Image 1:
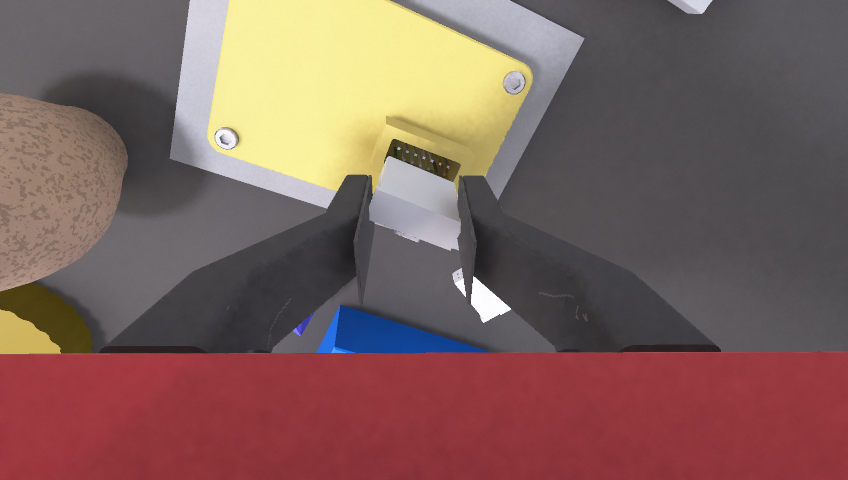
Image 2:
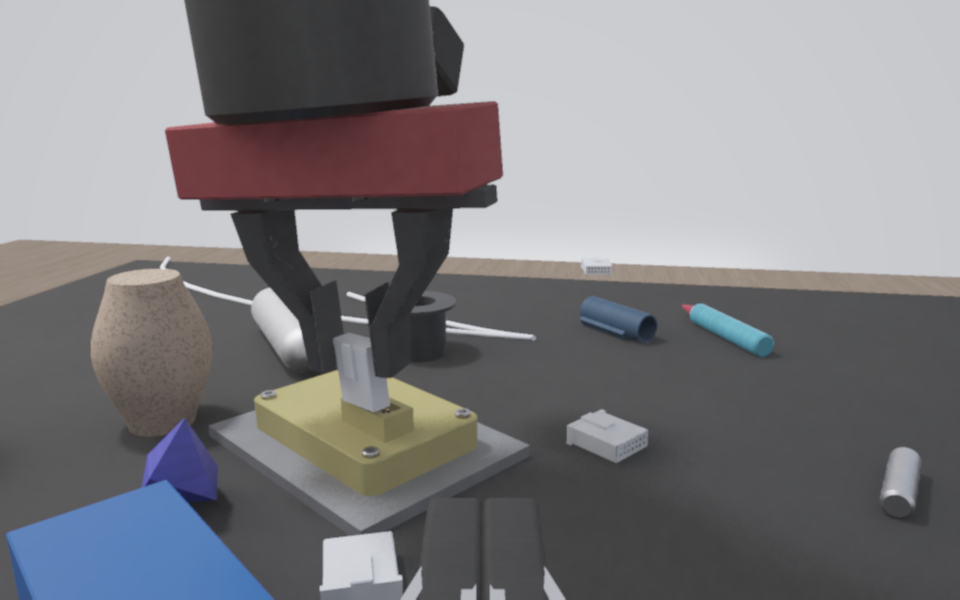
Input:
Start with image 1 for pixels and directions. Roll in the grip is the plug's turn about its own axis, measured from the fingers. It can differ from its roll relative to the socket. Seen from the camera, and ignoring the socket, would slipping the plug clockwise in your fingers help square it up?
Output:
No

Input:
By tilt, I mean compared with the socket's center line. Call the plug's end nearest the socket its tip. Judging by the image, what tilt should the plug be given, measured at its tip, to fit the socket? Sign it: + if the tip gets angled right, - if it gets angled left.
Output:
-5°

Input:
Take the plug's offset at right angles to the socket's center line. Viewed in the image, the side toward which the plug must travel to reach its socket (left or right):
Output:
Right

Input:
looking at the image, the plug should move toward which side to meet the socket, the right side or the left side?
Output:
the right side

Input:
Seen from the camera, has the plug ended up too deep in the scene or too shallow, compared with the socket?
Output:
Too deep

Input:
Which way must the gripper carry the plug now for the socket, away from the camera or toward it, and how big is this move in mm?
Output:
Toward the camera, 4.1 mm.
